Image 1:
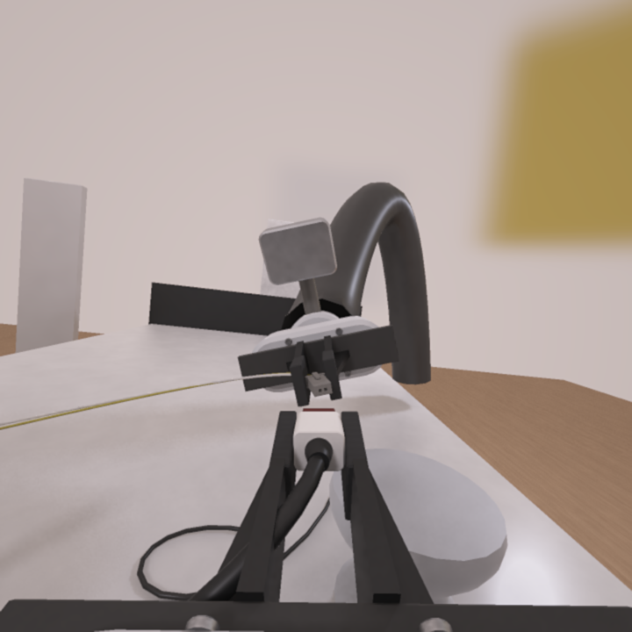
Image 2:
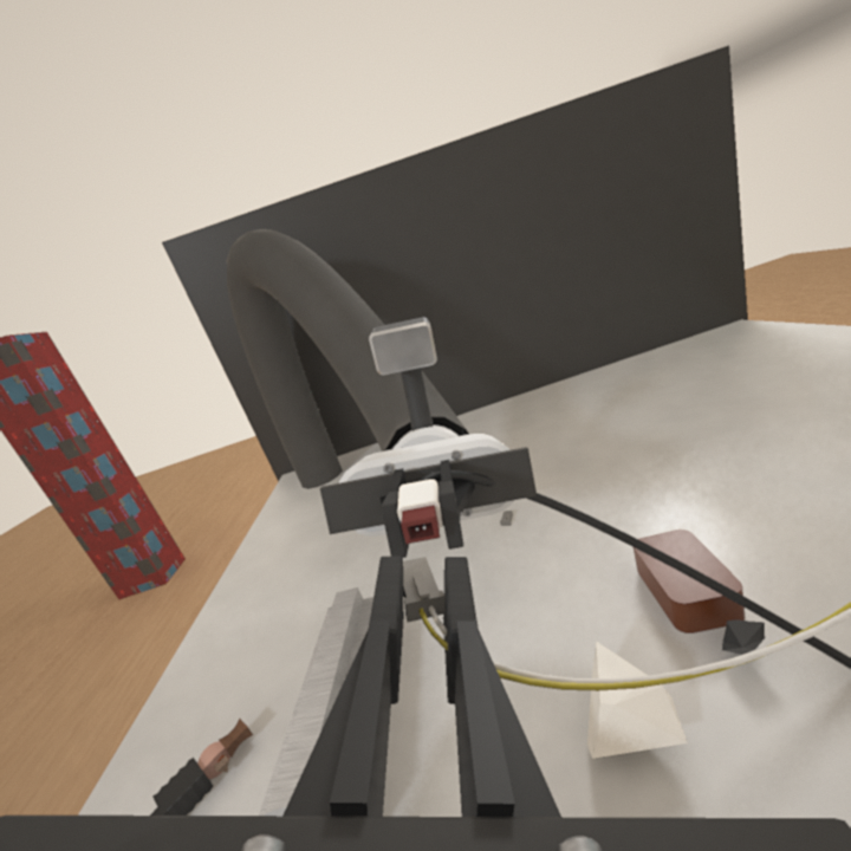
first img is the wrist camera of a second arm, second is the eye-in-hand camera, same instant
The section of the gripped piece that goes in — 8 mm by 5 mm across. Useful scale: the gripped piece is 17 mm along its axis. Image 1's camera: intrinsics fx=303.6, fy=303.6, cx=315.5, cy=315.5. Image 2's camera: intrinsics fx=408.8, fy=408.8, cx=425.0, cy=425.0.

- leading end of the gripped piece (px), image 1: (322, 389)
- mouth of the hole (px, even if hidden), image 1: (318, 419)
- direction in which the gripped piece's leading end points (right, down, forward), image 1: [0.20, 0.05, -0.98]
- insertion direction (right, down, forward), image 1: [-0.01, 0.04, -1.00]
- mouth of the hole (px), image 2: (420, 531)
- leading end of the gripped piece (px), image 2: (412, 566)
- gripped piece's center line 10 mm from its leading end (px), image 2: (419, 590)
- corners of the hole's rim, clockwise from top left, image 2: (406, 526), (431, 522), (434, 535), (410, 539)
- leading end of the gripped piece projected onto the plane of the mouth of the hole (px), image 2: (412, 520)
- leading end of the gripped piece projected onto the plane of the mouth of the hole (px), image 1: (323, 407)
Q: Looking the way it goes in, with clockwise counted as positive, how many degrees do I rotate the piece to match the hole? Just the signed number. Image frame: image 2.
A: -8
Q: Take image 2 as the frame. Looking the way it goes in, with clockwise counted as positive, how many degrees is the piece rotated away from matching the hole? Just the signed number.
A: +8
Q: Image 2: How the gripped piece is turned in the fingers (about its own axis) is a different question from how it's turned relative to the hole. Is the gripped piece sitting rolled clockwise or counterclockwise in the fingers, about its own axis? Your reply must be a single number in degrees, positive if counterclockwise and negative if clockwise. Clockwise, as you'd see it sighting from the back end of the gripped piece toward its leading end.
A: 4
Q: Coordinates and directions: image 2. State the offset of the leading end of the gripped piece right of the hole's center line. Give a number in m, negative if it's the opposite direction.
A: -0.0027
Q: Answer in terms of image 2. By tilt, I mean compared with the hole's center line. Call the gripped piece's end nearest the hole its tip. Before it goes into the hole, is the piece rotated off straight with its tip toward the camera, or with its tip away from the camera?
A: It's rotated with its tip away from the camera.
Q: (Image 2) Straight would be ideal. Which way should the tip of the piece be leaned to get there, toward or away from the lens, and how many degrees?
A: Toward the lens, 3°
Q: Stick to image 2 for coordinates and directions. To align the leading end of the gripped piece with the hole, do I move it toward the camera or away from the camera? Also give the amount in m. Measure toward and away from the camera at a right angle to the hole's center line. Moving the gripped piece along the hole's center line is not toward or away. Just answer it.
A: away, 0.0040 m
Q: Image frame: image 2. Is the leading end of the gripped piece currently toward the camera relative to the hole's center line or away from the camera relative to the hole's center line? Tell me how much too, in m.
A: toward, 0.0040 m
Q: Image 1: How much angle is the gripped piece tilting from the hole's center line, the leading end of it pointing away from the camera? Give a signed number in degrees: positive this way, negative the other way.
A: 1
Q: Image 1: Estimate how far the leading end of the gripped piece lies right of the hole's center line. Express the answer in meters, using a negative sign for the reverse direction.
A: 0.0019
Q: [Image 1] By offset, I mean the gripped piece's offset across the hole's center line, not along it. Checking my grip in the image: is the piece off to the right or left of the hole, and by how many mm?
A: Right, 1.9 mm
